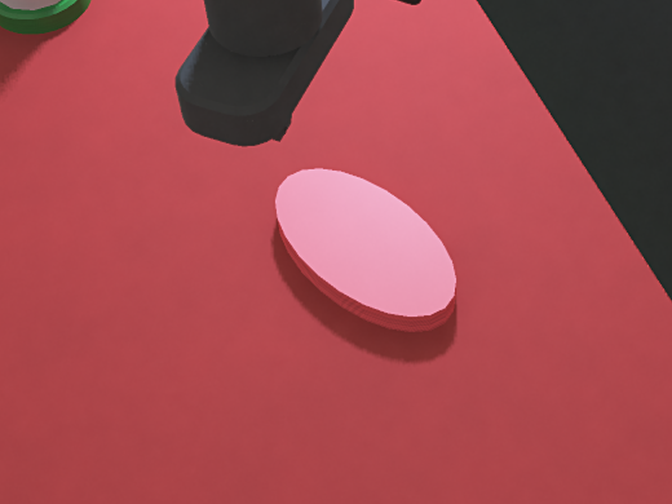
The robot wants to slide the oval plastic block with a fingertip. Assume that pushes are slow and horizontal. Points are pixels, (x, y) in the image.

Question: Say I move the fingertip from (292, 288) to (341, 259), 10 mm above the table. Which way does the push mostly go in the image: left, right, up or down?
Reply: right

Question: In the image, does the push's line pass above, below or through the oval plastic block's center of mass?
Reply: Through it

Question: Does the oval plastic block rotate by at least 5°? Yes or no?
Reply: No
